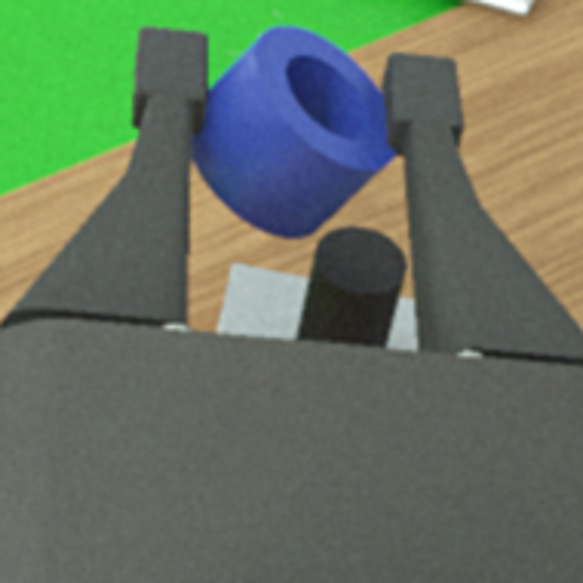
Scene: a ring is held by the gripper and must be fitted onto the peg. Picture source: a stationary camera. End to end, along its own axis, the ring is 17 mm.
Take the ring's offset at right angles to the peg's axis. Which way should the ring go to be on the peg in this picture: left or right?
right

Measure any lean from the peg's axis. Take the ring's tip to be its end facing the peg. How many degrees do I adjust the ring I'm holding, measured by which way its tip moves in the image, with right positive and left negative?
28°

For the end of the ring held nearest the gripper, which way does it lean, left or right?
right
